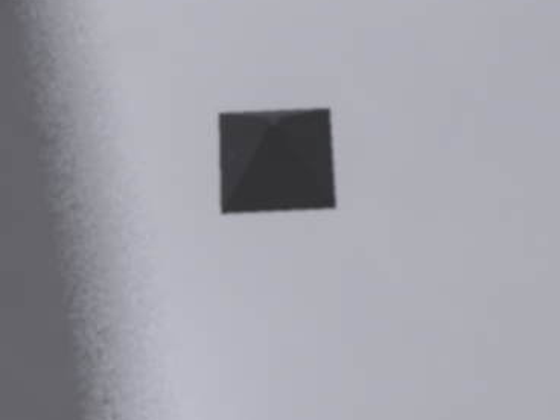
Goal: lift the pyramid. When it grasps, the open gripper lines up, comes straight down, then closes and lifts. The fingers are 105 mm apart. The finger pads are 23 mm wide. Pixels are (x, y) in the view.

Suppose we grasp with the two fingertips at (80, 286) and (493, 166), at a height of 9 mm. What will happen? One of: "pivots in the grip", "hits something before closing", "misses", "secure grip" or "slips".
misses
